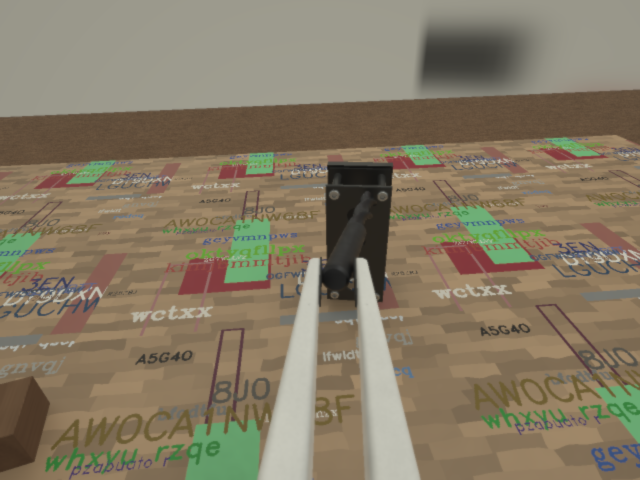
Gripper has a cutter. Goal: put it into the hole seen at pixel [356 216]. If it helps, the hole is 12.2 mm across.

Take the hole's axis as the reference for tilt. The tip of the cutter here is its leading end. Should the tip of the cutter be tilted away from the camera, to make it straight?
No
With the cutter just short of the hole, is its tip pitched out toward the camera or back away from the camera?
Back away from the camera
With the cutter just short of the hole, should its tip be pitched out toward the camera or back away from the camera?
Out toward the camera
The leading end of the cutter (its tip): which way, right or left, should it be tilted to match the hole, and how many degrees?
Left, 7°
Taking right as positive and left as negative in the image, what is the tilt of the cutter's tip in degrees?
7°
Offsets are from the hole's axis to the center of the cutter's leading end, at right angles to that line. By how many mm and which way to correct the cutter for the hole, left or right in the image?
7.5 mm left
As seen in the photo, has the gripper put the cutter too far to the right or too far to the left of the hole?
It has put it too far to the right.
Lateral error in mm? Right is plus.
7.5 mm
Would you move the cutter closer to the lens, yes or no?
No
